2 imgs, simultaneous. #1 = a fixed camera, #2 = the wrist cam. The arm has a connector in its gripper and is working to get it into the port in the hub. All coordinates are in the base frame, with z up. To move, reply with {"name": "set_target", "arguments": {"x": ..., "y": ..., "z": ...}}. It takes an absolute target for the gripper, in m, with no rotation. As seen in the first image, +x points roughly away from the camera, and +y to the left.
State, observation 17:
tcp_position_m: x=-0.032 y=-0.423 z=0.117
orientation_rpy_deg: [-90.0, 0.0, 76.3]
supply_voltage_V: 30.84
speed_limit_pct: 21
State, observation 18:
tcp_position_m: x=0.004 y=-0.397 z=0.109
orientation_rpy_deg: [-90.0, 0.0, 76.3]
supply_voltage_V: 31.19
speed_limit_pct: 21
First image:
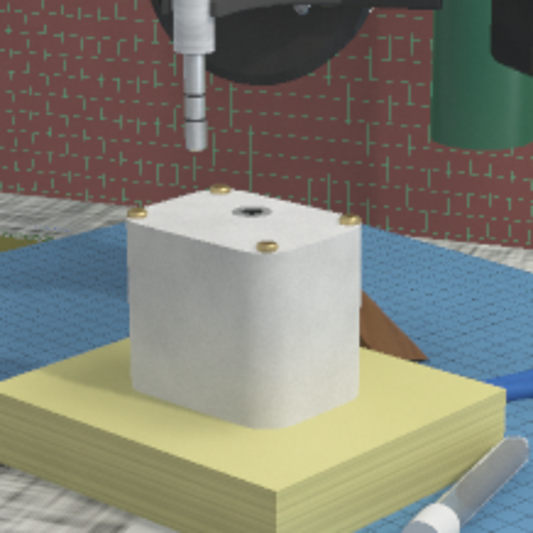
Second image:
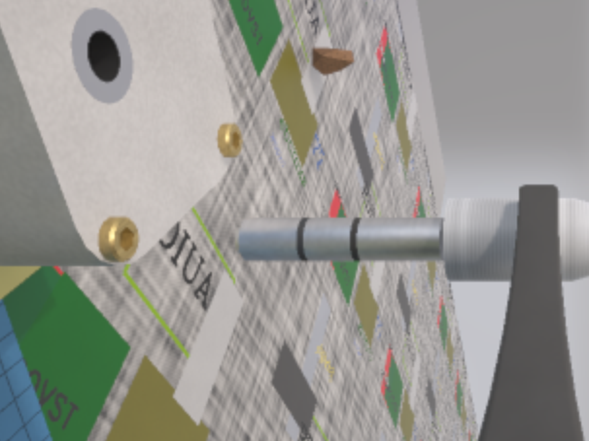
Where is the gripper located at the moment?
x=0.004 y=-0.397 z=0.109

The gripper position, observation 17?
x=-0.032 y=-0.423 z=0.117

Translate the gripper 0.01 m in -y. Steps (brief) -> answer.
Now at x=0.004 y=-0.397 z=0.109
Move by x=0.000 y=-0.010 z=0.000
x: 0.004 + 0.000 = 0.004
y: -0.397 - 0.010 = -0.407
z: 0.109 + 0.000 = 0.109
=> {"name": "set_target", "arguments": {"x": 0.004, "y": -0.407, "z": 0.109}}
